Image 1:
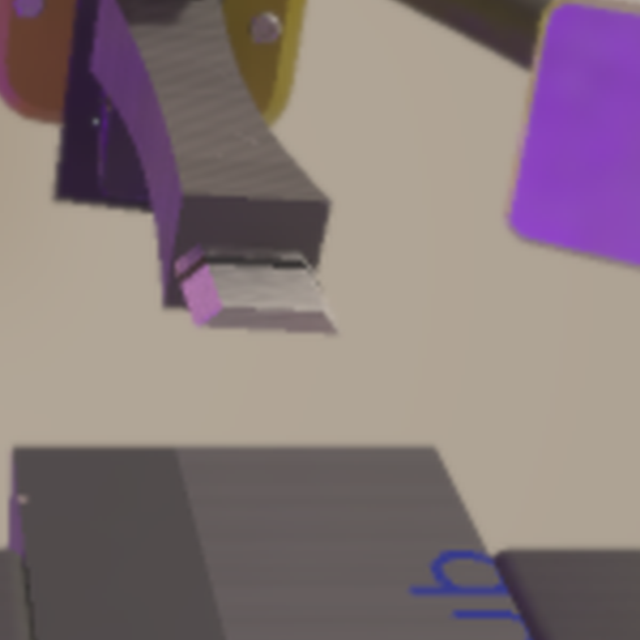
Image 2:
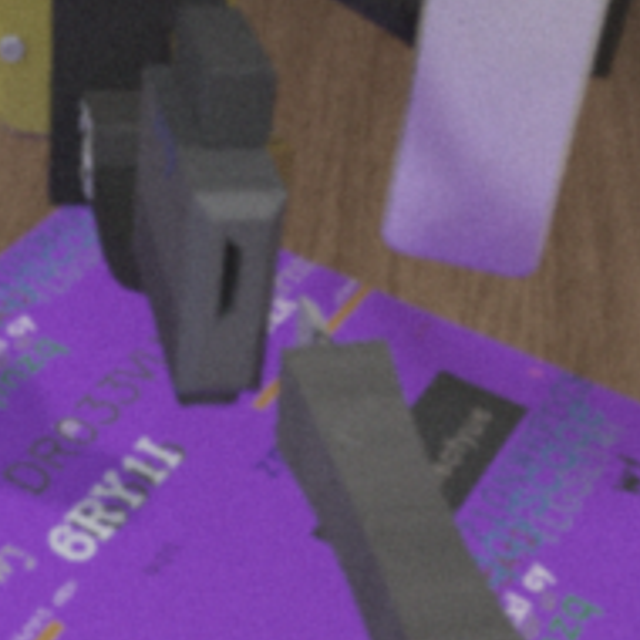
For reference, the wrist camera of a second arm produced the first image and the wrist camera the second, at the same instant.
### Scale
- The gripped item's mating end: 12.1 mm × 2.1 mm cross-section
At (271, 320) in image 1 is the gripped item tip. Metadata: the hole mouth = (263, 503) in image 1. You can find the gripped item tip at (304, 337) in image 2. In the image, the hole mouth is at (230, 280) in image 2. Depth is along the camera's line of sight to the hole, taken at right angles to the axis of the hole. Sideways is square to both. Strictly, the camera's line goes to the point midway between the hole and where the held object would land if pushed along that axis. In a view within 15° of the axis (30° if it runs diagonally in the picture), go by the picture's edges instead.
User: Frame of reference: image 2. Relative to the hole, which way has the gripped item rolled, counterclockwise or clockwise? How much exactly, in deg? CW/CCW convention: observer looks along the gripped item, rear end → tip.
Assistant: counterclockwise, 4 deg
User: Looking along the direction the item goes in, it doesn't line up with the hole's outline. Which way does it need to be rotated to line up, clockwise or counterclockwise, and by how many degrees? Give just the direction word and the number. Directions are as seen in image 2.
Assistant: clockwise 4
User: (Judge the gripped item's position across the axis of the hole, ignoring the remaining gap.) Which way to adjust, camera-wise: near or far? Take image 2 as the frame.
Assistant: Far.
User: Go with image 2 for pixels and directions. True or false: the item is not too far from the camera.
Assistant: True
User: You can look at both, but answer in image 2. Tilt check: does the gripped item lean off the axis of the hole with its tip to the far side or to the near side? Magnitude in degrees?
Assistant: near side, 1 deg
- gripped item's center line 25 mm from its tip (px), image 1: (215, 181)
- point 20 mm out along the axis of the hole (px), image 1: (215, 357)
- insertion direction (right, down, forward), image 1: [0.00, 0.47, -0.88]
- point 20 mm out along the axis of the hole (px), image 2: (265, 373)
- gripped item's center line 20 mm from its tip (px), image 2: (353, 448)
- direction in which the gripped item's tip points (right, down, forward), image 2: [-0.17, -0.61, 0.78]
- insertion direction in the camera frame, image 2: [-0.16, -0.60, 0.78]
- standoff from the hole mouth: 18.7 mm
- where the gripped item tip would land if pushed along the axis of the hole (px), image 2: (267, 252)
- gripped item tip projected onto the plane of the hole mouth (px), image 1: (324, 454)
